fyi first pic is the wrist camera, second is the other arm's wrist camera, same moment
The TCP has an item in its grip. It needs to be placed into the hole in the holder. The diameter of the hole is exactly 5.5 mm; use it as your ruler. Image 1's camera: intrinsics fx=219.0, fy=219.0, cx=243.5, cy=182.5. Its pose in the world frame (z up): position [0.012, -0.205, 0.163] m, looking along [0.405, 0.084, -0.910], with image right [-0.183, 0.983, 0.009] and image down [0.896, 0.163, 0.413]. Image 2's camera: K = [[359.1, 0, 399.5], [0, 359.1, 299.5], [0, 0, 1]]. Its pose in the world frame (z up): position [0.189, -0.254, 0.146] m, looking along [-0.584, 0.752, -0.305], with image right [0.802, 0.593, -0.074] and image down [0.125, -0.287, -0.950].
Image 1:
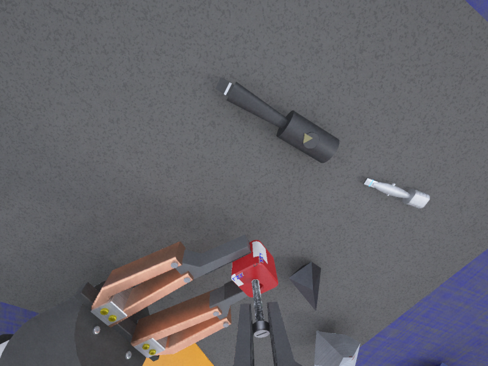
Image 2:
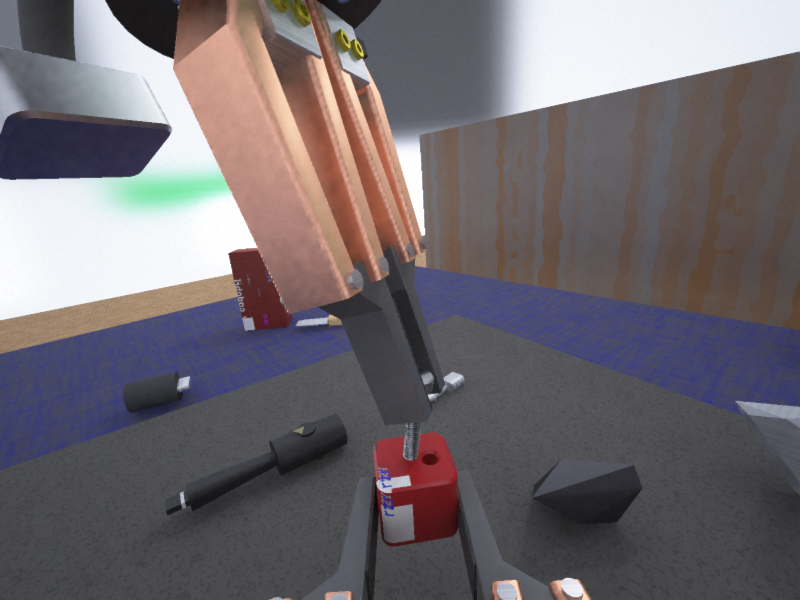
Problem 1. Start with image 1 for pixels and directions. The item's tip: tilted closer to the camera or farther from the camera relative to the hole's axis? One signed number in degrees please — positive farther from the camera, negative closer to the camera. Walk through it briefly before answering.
Tip at (255, 281)
30 mm back along its center line: (261, 331)
If it were straight, that would be at (258, 328)
The difference has a component of 4.3 px farther from the camera
At about 1.14 px/mm, that's 4.3 / 1.14 = 3.8 mm
Its tail end leans asin(3.8 / 30) = 7° that way, so its tip points closer to the camera
Answer: -7
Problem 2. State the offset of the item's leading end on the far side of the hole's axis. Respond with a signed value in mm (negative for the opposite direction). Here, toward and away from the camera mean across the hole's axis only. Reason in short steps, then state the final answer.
Image 1: tip at (255, 281), hole at (258, 287)
Image 2: tip at (410, 455), hole at (429, 457)
Let g be the gap along the axis, d the offset away from image 1's camera, and s the offset to the right in image 1
s ≈ -2.0 mm
In image 1 it looks -3.6 mm out along the axis: 0.78 g + 0.63 d = -3.6
In image 2 it looks -6.6 mm across the axis (right is positive): 0.95 d + 0.31 s = -6.6
Solving: g = 0.5 mm, d = -6.3 mm
Answer: -6.3
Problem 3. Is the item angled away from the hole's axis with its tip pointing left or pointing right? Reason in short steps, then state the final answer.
Tip at (255, 281)
30 mm back along its center line: (261, 331)
If it were straight, that would be at (258, 328)
The difference has a component of 2.4 px right
At about 1.85 px/mm, that's 2.4 / 1.85 = 1.3 mm
Its tail end leans asin(1.3 / 30) = 2° that way, so its tip points left
Answer: Left
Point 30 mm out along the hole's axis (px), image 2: (427, 378)
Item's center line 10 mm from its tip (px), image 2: (412, 431)
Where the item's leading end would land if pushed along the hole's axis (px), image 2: (410, 457)
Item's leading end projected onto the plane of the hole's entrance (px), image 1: (255, 280)
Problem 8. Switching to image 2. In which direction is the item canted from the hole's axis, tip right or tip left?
Left
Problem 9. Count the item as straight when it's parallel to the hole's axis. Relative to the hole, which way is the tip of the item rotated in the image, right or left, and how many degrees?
Left, 8 degrees
